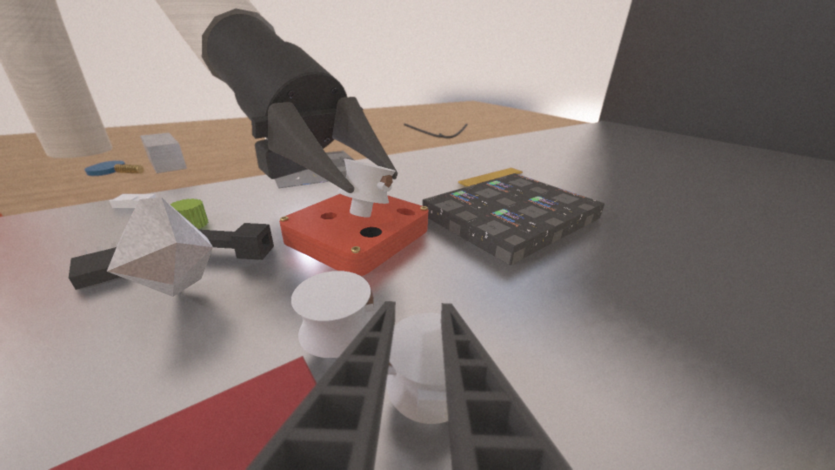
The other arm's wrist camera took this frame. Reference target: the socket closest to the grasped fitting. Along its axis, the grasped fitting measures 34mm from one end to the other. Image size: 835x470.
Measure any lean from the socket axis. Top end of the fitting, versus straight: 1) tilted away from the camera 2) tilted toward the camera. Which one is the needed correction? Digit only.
2

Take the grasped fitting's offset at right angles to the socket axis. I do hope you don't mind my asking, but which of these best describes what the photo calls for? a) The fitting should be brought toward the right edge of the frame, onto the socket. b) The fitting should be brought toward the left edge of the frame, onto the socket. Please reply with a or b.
a

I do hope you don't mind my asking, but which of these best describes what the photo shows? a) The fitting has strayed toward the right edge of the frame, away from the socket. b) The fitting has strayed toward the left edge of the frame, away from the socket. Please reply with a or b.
b

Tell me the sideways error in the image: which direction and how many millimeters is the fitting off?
Left, 7 mm

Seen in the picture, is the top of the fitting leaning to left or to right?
right
